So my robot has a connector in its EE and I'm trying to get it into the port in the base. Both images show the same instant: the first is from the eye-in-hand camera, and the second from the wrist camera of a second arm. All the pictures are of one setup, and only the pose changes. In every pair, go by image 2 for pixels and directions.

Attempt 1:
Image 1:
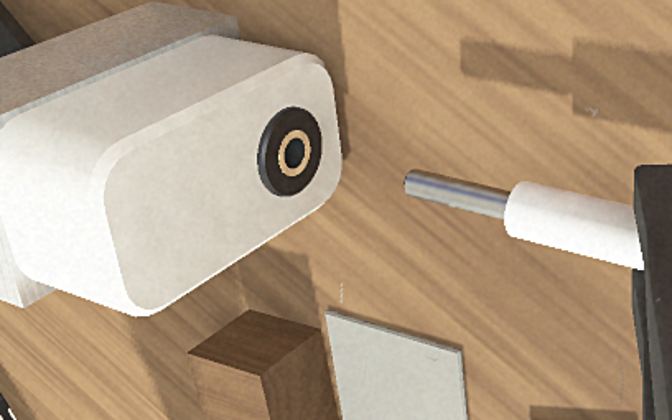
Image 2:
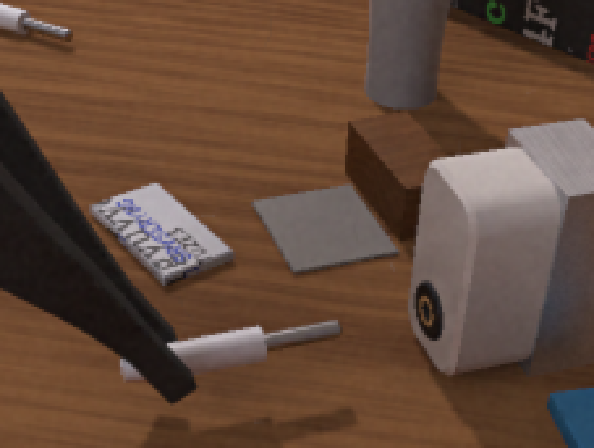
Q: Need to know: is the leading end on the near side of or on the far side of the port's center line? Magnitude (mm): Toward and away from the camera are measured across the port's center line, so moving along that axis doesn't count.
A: 0 mm
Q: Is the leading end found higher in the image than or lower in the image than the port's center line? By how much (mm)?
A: 0 mm
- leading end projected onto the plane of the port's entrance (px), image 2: [426, 311]
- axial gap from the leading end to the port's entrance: 21 mm

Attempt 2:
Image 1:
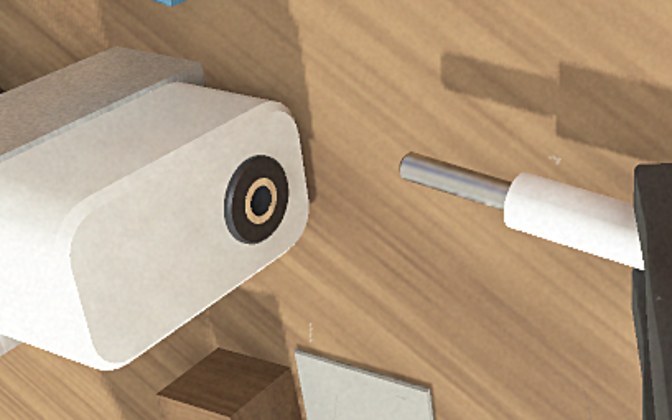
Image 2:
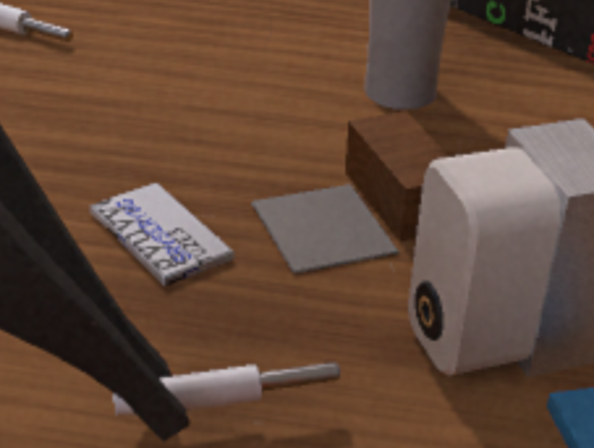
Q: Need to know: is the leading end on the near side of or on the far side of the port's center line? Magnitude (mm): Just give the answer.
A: 4 mm to the near side
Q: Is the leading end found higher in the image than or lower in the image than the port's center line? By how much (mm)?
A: 9 mm lower
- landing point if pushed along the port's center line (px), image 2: [441, 349]
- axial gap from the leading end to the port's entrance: 25 mm

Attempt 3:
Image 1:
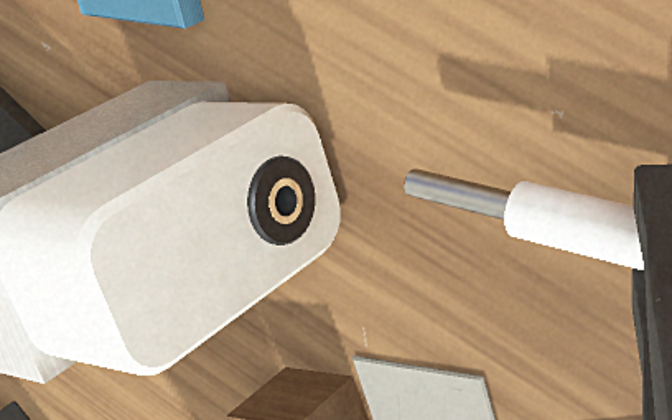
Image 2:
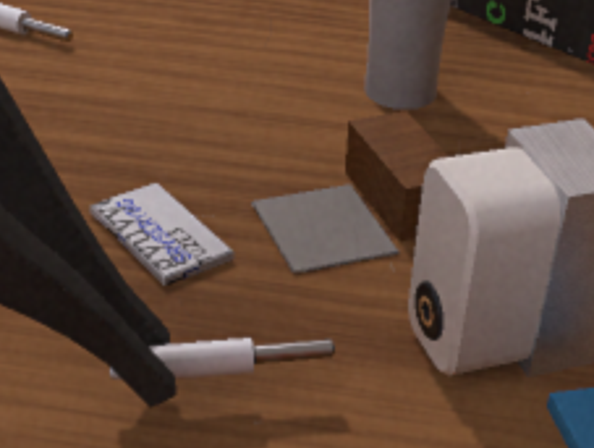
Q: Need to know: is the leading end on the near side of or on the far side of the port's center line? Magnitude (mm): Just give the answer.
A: 1 mm to the near side
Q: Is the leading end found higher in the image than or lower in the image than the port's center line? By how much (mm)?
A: 4 mm lower
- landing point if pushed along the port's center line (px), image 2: [431, 328]
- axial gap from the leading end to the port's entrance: 24 mm
